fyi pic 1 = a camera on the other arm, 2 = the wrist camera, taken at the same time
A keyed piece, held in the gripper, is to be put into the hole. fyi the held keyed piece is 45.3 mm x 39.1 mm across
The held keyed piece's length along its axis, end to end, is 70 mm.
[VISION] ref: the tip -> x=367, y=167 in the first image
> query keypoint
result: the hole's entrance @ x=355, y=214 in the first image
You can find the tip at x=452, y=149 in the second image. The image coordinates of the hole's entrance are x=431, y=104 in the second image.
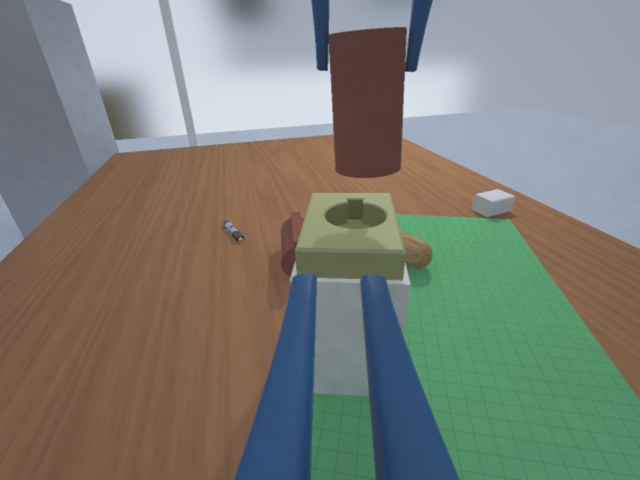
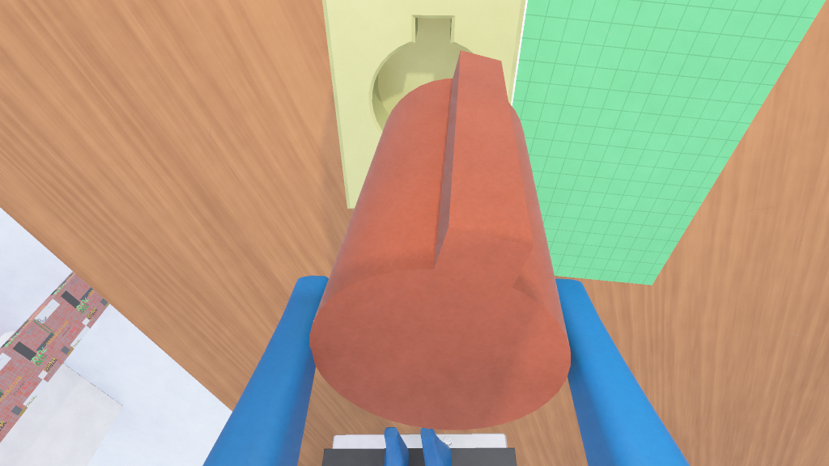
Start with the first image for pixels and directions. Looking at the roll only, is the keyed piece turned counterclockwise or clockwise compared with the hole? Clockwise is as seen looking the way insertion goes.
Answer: clockwise
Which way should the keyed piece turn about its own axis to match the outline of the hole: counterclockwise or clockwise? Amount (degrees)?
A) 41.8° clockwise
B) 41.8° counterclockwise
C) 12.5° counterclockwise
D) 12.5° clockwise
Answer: C
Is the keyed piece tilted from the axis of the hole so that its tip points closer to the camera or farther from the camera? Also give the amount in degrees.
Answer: closer, 0.9°
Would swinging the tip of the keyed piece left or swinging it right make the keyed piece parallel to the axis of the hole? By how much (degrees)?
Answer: left, 2.6°
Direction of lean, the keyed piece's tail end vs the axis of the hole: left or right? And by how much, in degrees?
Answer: left, 2.6°
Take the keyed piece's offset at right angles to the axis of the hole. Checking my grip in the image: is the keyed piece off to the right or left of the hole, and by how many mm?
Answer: Right, 6.6 mm
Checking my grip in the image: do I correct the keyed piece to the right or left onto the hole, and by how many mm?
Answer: Left, 6.6 mm
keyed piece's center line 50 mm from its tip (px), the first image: x=367, y=75
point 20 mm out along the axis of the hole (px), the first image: x=356, y=184
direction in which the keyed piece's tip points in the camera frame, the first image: [0.07, 0.88, 0.47]
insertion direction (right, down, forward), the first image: [0.03, 0.87, 0.49]
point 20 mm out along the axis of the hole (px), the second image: x=429, y=131
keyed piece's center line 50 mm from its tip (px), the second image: x=442, y=274
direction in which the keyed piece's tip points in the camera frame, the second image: [0.10, -0.62, 0.78]
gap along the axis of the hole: 30.6 mm
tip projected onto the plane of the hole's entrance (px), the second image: x=451, y=104
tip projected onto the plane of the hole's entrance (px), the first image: x=365, y=214
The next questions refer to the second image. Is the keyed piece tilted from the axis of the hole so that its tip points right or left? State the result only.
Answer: right
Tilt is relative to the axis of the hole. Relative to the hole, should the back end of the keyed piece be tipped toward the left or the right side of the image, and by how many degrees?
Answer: Toward the right side, 2.6 degrees
